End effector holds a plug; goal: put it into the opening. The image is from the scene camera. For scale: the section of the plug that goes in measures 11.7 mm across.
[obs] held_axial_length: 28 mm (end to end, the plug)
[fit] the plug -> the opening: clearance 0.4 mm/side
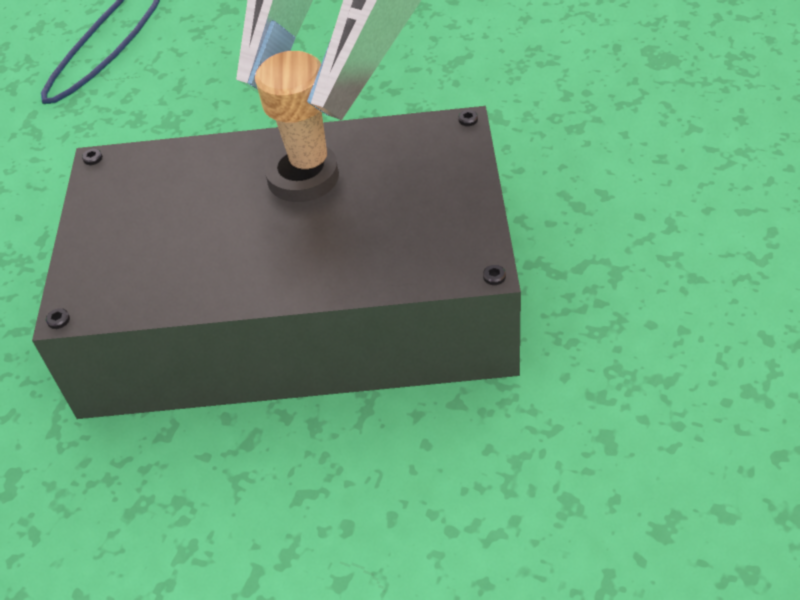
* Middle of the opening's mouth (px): (300, 165)
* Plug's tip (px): (308, 155)
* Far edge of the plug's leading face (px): (305, 142)
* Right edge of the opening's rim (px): (324, 160)
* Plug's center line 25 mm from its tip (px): (289, 78)
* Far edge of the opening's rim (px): (297, 150)
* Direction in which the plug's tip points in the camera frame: [0.10, 0.63, 0.77]
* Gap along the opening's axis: 2.2 mm
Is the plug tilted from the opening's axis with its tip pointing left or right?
Right
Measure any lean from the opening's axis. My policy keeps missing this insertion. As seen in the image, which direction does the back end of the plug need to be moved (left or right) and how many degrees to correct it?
Right, 2 degrees
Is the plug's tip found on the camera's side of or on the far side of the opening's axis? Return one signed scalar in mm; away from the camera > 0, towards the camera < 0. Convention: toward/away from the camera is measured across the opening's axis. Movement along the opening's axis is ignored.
0.7
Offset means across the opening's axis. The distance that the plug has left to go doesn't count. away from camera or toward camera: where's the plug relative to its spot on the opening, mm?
away from camera, 0.7 mm
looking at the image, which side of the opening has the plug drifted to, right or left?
right
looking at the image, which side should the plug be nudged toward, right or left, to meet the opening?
left
